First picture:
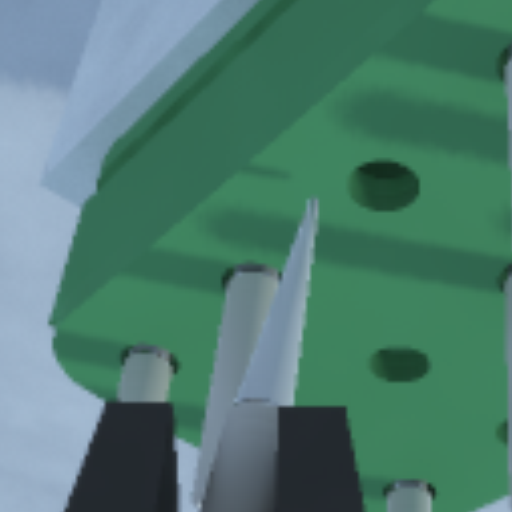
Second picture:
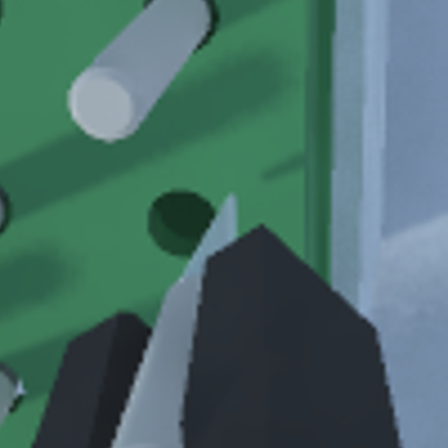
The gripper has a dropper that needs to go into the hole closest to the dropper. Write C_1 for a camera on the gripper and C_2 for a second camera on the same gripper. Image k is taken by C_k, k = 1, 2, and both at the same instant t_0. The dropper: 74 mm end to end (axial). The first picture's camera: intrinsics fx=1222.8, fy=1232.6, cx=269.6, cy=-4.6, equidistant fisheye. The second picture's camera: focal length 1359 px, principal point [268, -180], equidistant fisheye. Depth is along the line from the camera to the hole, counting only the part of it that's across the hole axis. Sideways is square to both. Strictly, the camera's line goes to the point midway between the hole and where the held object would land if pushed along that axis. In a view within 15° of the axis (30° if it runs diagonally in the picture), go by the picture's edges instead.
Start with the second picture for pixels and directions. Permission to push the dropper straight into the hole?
No. Tilt the dropper's tail end 3 deg to the left and 4 deg further from the camera, pivoting on its tip. Move the dropper 0.004 m to the left and 0.008 m further from the camera. Then guide it straight in.
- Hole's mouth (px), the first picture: [383, 186]
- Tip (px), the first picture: [314, 201]
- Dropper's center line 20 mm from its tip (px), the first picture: [286, 316]
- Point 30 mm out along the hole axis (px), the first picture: [372, 366]
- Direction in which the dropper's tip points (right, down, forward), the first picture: [0.20, -0.59, 0.78]
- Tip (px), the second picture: [231, 199]
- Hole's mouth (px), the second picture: [183, 224]
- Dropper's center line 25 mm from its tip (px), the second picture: [212, 270]
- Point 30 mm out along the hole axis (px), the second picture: [131, 323]
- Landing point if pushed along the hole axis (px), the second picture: [236, 189]
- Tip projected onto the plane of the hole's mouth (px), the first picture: [316, 182]
